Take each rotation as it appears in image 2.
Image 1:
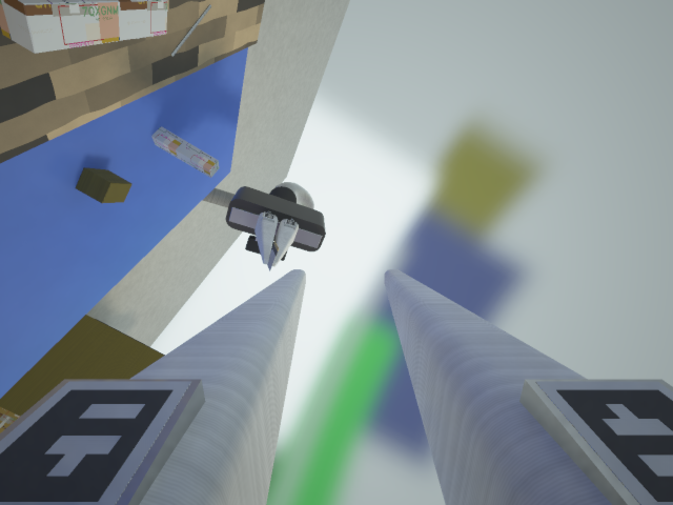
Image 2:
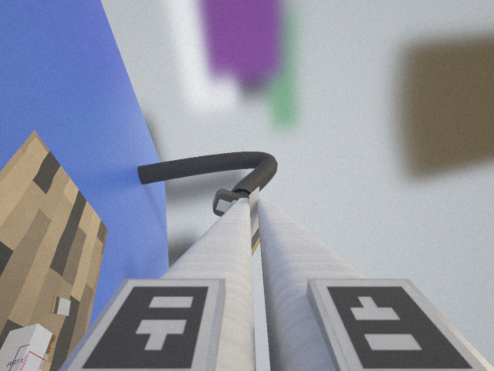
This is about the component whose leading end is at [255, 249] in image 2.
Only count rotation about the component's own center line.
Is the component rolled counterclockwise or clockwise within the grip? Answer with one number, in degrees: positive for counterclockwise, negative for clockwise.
-17
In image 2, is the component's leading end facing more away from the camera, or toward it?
Away
